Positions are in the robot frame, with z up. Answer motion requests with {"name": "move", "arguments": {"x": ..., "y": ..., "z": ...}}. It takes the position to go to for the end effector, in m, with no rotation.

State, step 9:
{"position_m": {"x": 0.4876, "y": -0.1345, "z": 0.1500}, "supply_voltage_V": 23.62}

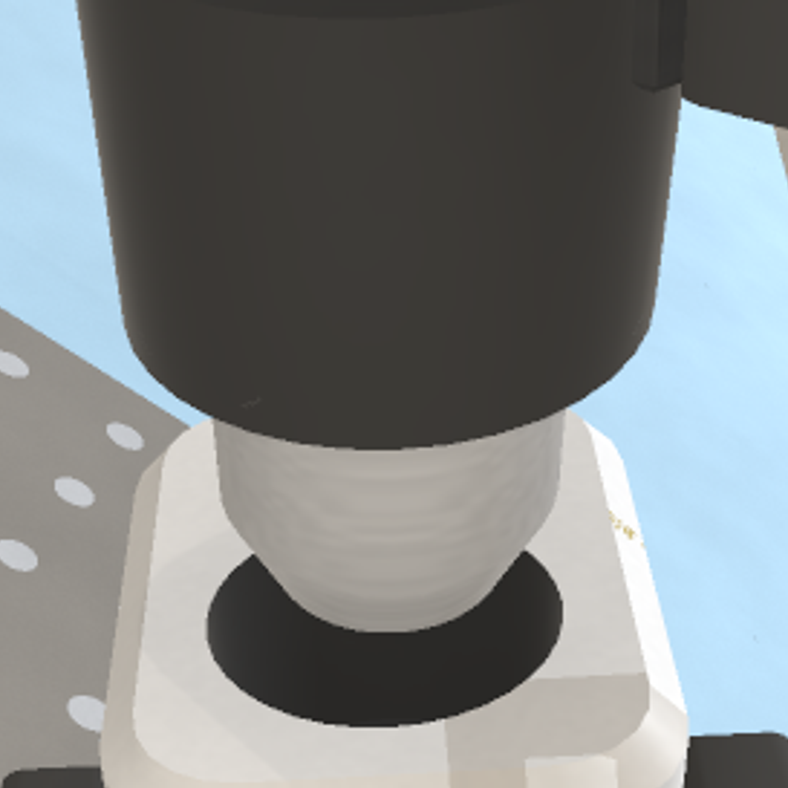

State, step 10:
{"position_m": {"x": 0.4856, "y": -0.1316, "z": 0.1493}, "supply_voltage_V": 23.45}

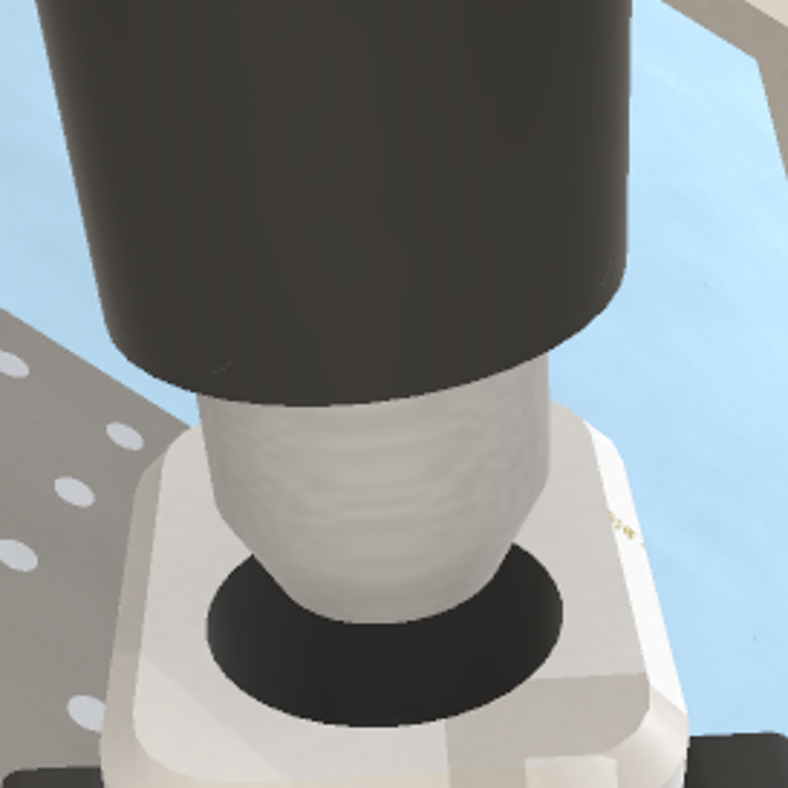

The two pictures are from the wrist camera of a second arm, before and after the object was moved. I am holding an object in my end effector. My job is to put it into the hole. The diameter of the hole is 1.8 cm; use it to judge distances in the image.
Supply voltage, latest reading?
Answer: 23.45 V
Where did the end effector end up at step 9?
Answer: {"x": 0.4876, "y": -0.1345, "z": 0.1500}
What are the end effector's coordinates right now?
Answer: {"x": 0.4856, "y": -0.1316, "z": 0.1493}
